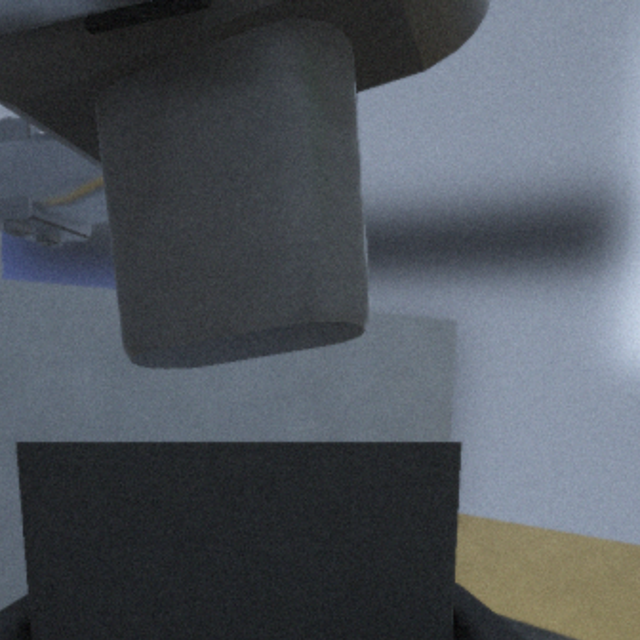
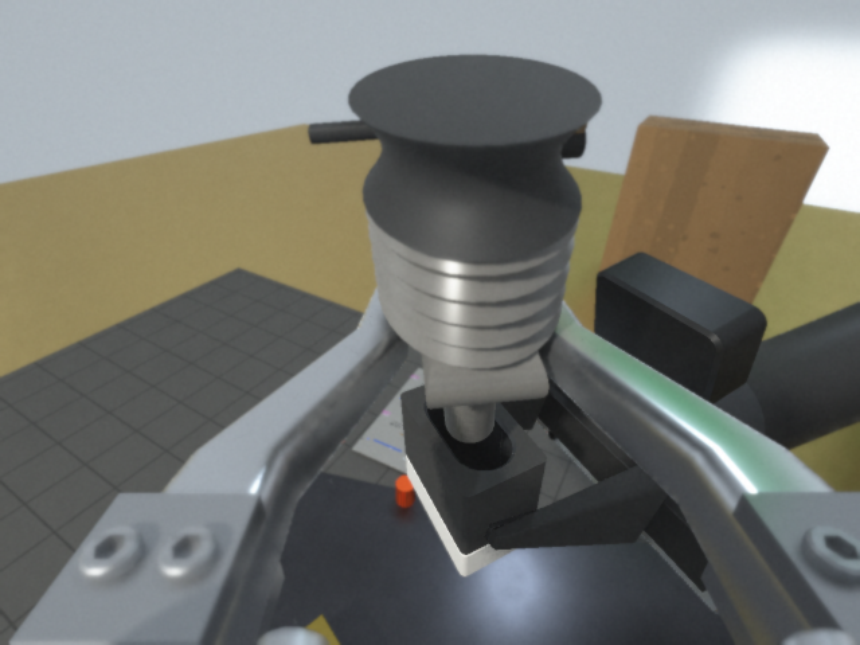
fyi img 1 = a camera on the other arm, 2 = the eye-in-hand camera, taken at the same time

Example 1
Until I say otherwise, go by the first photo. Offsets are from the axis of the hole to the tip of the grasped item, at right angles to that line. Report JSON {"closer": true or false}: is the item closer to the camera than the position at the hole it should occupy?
{"closer": false}
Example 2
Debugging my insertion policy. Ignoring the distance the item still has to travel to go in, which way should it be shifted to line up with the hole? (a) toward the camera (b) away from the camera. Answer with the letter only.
a
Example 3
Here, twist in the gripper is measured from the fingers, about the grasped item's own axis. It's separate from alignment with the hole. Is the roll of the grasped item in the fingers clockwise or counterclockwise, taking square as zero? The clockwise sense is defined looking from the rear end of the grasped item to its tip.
counterclockwise
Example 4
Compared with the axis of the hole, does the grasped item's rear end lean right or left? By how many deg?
left, 5°
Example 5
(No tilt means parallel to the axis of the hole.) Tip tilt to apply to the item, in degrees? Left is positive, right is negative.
+5°
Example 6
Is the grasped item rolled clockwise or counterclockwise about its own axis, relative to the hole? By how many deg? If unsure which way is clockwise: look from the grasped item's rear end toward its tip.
clockwise, 22°
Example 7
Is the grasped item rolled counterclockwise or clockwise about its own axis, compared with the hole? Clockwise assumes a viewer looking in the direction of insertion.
clockwise
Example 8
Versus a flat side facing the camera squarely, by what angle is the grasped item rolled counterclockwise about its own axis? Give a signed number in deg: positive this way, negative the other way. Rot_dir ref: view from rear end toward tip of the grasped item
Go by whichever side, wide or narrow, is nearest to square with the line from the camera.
-25
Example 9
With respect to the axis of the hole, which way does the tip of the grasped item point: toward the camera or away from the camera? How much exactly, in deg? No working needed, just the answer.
toward, 4°
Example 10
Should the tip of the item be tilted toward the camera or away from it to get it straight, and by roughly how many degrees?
Away from the camera, 4°
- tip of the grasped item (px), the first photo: [243, 348]
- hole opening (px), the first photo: [247, 441]
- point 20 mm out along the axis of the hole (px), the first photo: [245, 263]
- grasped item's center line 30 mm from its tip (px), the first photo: [218, 74]
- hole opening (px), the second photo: [467, 423]
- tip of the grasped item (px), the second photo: [465, 401]
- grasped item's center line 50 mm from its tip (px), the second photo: [466, 259]
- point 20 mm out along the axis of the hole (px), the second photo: [469, 376]
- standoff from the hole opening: 11.0 mm
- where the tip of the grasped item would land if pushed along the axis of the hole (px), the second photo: [464, 426]
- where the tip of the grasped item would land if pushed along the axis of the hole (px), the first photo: [245, 441]
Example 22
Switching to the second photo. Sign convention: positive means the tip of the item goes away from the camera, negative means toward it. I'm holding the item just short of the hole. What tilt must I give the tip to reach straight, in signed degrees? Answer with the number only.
-6
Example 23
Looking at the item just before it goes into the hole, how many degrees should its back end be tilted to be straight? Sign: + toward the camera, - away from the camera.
-6°
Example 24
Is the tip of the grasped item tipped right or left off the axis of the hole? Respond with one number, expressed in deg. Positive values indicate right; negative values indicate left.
1
